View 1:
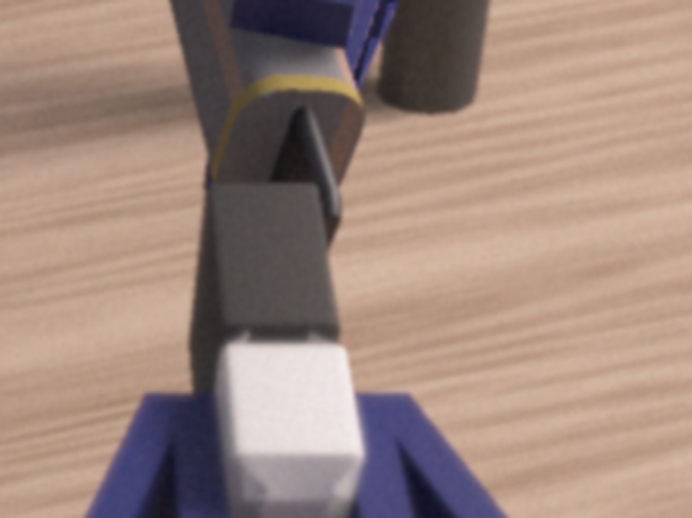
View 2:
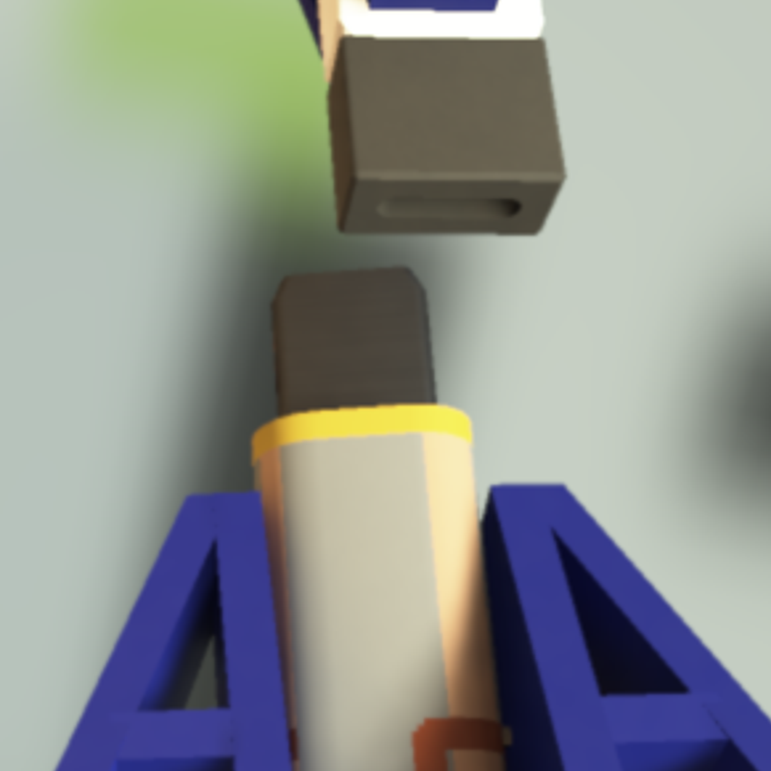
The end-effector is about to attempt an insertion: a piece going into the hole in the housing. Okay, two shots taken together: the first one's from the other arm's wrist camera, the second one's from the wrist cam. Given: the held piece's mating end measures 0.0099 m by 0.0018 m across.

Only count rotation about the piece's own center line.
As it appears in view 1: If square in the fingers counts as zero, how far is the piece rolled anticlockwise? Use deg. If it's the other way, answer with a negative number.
-5.7
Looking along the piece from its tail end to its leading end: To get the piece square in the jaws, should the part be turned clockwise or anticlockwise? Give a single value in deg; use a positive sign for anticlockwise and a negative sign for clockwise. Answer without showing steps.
-5.7
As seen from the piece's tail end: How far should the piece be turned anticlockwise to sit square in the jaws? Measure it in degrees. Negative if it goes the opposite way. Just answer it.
-5.7
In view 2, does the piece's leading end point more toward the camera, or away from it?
Away
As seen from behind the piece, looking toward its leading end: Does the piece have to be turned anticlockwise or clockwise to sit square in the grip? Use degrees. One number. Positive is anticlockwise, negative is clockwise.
-5.7
